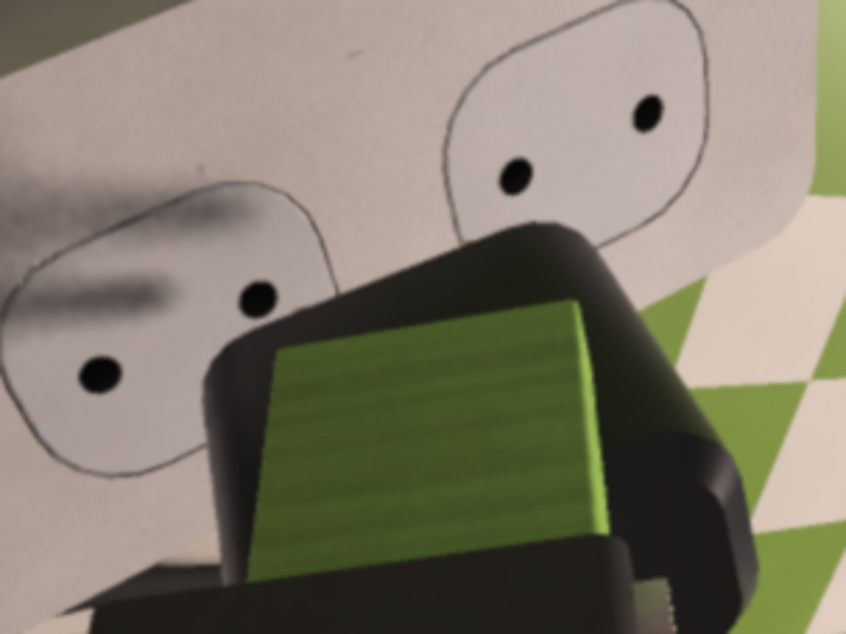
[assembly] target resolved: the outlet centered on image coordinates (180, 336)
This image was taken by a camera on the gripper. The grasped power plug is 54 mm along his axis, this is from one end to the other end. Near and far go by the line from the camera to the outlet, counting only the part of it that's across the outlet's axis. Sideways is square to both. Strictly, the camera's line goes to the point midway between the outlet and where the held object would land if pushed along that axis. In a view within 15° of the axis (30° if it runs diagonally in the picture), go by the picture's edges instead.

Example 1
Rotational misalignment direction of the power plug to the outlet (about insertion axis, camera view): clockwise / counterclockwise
counterclockwise
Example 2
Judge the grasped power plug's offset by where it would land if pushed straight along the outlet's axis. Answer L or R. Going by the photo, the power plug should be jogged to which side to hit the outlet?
L
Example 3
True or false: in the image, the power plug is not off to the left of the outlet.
True
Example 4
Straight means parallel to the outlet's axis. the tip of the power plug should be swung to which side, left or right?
left
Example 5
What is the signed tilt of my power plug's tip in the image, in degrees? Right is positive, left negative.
14.1°
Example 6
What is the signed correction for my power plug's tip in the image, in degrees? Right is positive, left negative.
-14.1°
